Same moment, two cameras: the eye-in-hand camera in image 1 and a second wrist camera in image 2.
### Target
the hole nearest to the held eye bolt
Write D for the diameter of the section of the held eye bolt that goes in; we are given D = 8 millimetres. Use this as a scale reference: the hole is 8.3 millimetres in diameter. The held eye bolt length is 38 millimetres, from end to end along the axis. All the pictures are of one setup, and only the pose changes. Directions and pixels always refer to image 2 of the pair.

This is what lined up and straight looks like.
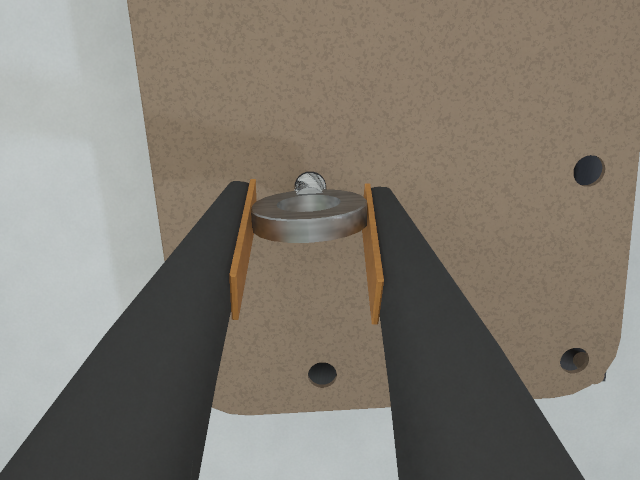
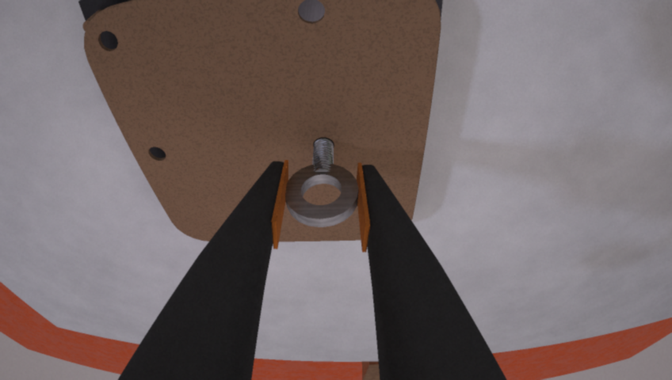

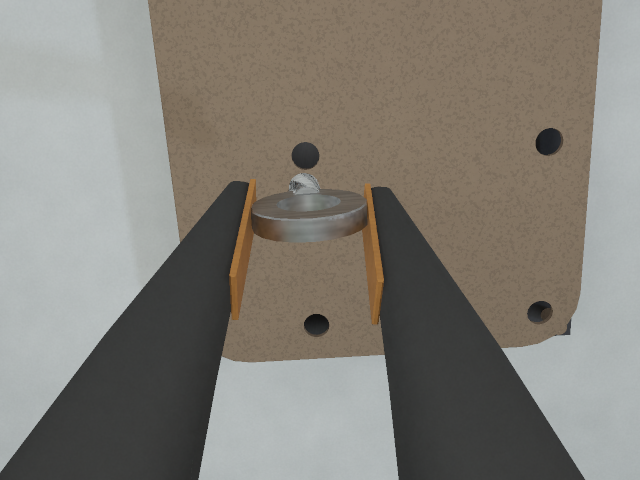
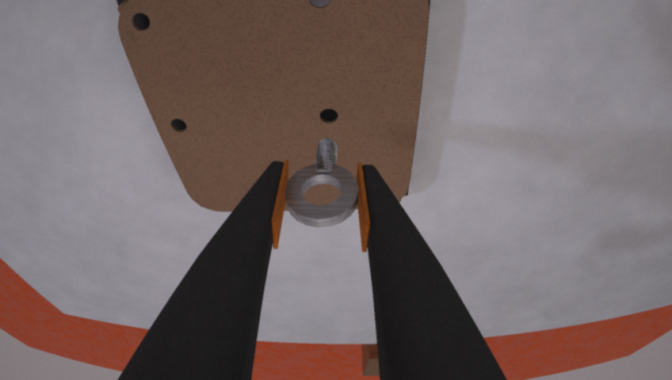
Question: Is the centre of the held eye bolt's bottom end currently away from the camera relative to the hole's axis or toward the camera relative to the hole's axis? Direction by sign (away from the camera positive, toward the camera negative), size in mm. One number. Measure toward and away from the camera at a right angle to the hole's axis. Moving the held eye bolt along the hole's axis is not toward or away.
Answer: -3.9

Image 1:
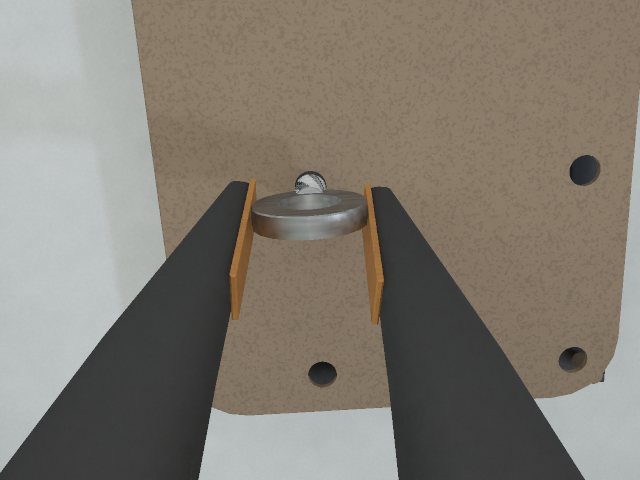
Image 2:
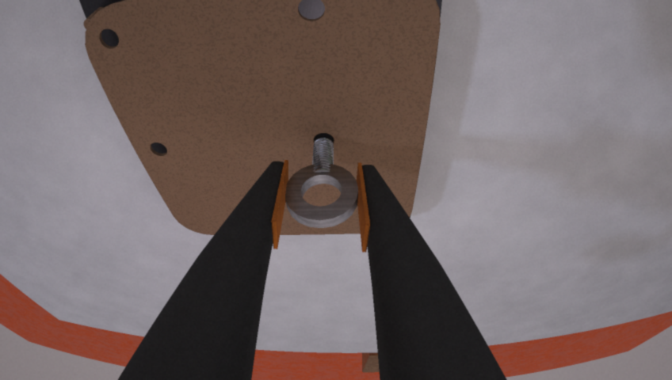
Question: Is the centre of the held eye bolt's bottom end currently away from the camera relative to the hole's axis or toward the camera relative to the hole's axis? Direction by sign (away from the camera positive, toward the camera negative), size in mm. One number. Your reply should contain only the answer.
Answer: 0.0
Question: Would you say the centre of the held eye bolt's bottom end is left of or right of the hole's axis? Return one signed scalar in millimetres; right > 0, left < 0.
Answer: 0.0

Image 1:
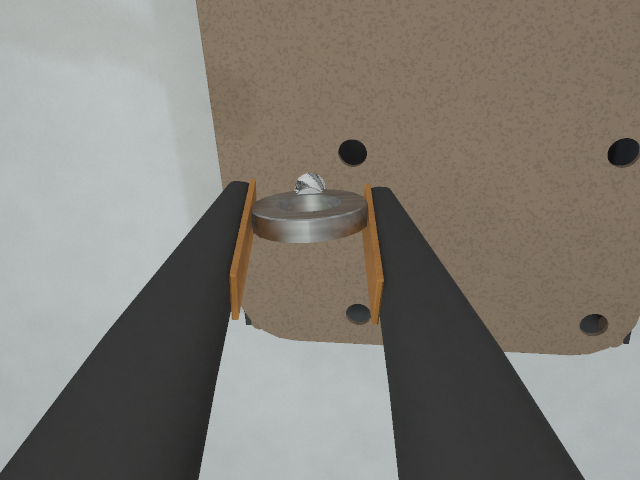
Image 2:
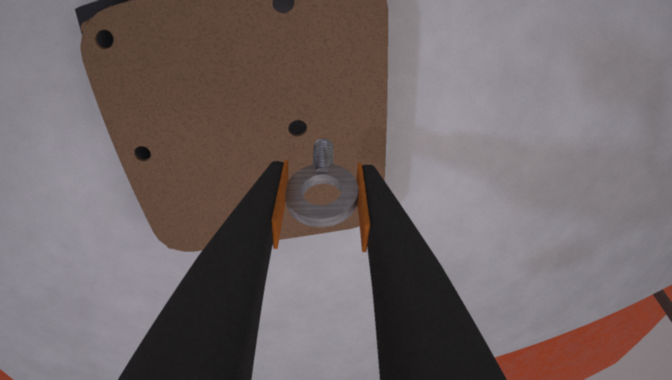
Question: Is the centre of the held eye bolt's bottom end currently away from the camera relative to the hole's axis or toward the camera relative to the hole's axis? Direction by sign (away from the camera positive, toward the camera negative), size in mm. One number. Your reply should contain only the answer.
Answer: -1.3
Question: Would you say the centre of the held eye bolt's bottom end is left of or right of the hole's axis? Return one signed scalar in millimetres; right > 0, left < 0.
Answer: 8.9
